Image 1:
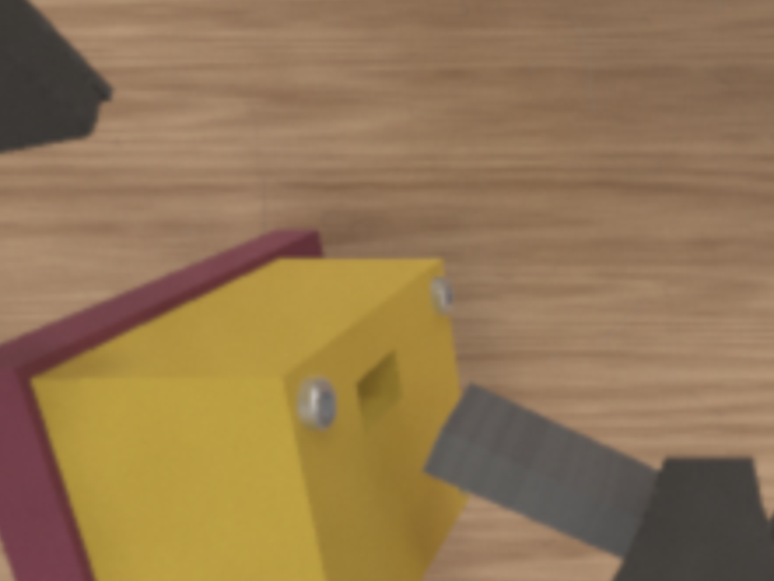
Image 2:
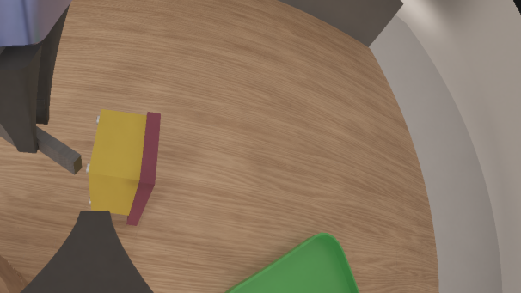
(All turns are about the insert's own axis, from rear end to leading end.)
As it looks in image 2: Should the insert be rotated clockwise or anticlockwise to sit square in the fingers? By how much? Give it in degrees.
Clockwise, 6°

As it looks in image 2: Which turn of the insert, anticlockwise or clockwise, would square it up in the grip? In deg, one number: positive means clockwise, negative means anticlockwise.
6

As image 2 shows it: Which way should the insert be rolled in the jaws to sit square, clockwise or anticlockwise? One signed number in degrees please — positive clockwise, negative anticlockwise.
6

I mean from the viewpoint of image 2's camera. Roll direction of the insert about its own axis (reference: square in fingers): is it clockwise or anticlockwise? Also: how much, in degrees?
Anticlockwise, 6°
